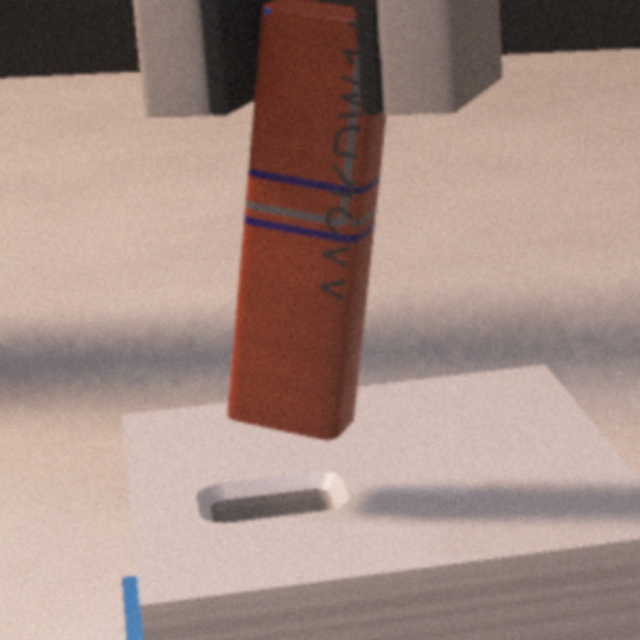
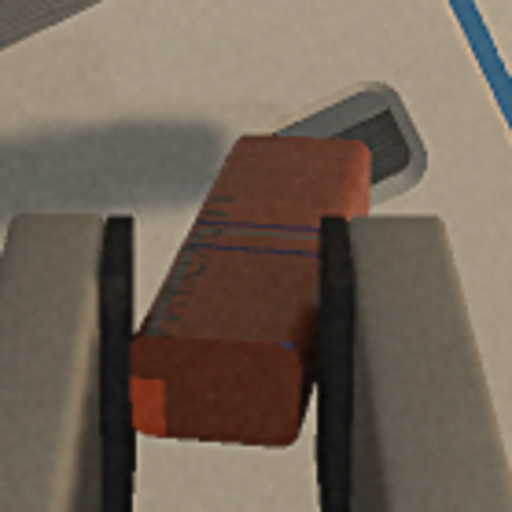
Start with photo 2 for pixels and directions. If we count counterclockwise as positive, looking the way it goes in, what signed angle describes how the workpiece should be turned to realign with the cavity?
27°

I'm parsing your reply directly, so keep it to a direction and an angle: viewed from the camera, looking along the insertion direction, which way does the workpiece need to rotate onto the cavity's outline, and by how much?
counterclockwise 27°

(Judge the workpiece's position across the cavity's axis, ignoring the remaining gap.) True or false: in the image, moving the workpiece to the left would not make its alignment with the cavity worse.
False

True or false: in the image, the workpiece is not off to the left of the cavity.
False

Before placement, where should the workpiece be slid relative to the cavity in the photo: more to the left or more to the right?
It should be slid more to the right.

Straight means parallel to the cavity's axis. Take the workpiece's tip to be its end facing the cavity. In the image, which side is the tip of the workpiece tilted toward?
Right

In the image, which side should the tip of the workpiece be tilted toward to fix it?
Left

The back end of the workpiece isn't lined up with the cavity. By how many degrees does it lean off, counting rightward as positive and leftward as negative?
-10°

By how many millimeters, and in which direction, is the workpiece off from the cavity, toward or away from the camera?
2 mm toward the camera

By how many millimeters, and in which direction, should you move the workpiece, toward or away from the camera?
2 mm away from the camera

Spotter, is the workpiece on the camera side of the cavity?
Yes
